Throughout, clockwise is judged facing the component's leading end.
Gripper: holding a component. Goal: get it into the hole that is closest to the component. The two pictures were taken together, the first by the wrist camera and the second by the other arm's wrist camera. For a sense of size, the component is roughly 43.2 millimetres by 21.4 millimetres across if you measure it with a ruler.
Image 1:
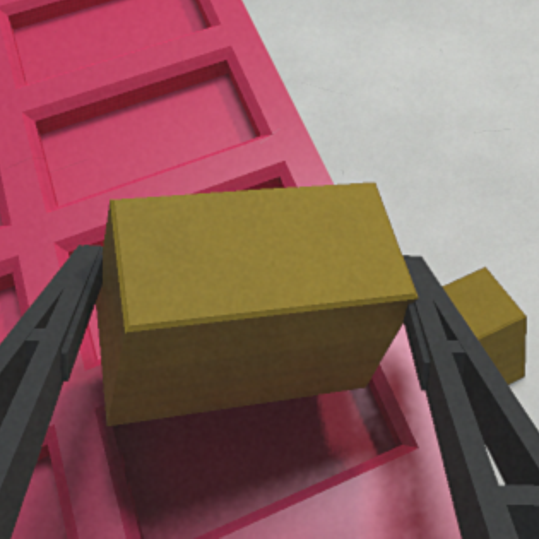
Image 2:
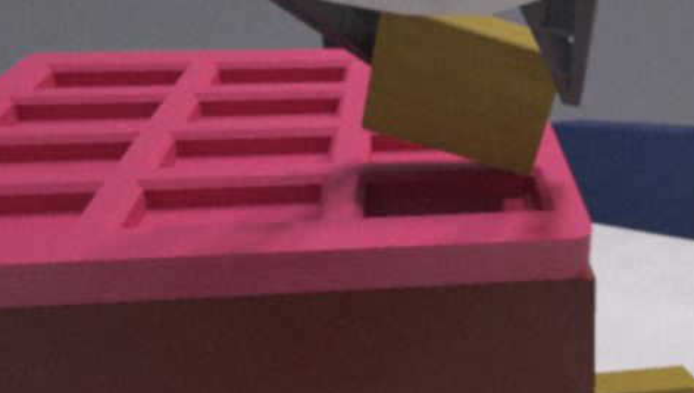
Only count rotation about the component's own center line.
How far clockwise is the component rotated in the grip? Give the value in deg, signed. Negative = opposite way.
14.1

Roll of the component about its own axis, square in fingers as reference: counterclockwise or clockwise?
Clockwise

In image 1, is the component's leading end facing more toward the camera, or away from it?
Away
